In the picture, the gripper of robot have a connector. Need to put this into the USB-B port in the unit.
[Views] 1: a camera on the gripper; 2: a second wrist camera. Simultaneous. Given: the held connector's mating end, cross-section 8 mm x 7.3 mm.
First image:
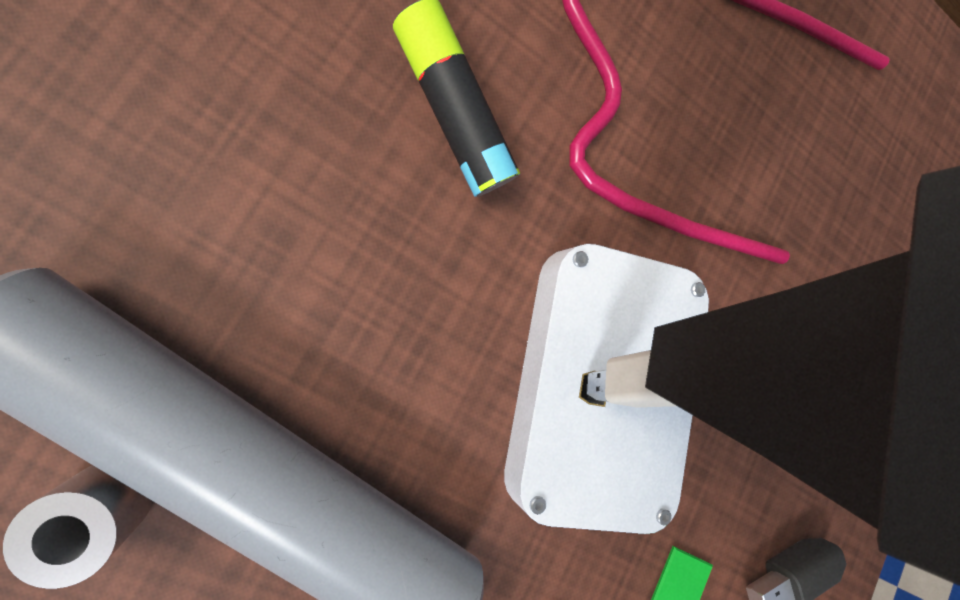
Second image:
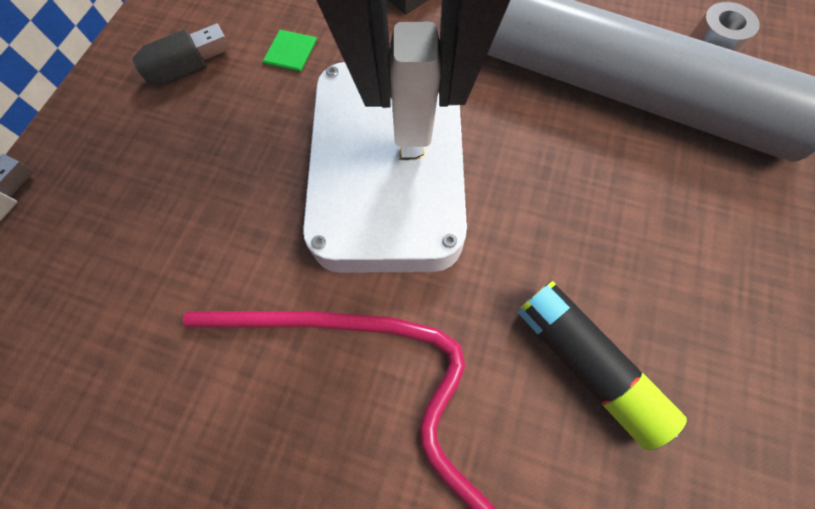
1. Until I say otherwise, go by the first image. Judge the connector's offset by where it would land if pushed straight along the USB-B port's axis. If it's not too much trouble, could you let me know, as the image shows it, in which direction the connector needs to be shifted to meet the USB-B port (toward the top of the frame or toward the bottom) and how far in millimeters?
Toward the bottom of the frame, 1.0 mm

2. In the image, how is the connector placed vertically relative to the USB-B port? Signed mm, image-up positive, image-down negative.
+1.0 mm

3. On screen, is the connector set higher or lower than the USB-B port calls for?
higher

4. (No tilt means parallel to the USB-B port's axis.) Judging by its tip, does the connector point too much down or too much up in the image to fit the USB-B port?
down
